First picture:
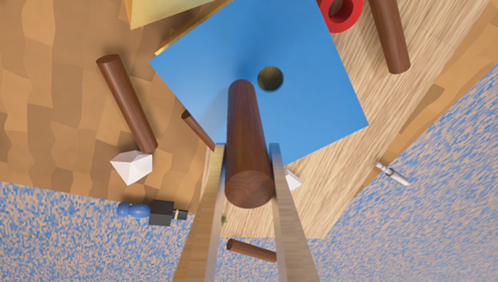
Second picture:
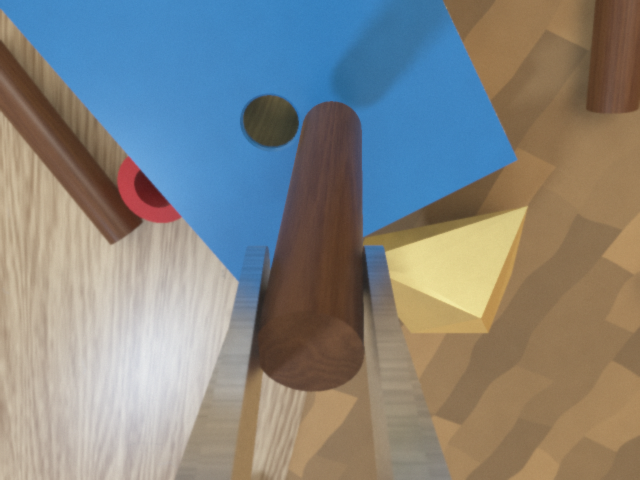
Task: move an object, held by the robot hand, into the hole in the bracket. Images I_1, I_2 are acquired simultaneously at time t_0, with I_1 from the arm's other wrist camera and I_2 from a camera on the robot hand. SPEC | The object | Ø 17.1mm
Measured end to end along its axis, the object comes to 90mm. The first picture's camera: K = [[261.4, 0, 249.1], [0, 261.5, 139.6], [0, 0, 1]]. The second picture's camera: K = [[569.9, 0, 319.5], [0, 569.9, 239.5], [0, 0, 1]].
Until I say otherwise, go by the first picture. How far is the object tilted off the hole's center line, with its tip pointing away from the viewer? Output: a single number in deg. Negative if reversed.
0
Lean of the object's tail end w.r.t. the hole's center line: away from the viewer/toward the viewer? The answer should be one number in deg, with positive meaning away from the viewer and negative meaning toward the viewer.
0
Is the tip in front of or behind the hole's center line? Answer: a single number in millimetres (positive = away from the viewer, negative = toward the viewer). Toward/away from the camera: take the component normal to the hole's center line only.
2
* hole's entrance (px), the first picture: (270, 79)
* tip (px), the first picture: (241, 92)
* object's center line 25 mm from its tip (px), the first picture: (243, 109)
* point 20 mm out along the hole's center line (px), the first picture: (272, 90)
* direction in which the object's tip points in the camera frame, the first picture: [-0.06, -0.52, 0.85]
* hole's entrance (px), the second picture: (270, 123)
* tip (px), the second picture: (331, 130)
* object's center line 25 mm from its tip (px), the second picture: (327, 168)
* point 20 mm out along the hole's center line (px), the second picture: (264, 150)
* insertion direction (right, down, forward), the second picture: [0.01, -0.55, 0.84]
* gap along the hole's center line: 14 mm
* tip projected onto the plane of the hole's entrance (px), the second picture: (331, 112)
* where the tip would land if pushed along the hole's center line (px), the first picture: (241, 84)
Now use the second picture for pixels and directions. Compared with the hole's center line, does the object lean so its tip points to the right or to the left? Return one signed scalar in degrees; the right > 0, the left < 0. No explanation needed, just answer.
3
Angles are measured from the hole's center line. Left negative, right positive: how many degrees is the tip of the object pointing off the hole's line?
3°
